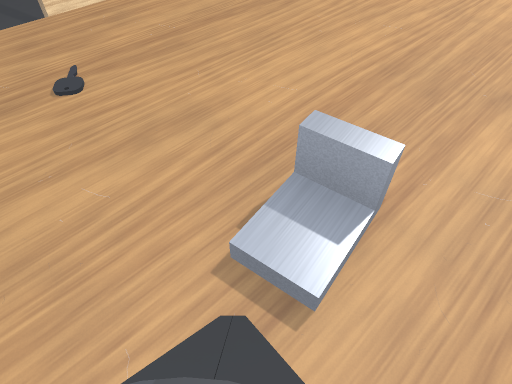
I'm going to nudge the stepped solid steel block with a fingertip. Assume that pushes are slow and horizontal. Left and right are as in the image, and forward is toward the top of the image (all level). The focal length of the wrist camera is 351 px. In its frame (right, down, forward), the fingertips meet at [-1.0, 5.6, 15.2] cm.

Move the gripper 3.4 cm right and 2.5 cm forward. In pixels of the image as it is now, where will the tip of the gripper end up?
[306, 270]

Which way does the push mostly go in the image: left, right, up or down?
right

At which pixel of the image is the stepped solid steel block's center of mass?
[322, 201]

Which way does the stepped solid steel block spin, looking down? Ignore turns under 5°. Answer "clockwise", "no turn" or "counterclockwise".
counterclockwise

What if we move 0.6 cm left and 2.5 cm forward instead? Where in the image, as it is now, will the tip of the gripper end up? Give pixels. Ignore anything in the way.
[224, 269]

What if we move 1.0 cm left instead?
[209, 322]

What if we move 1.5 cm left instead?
[197, 322]
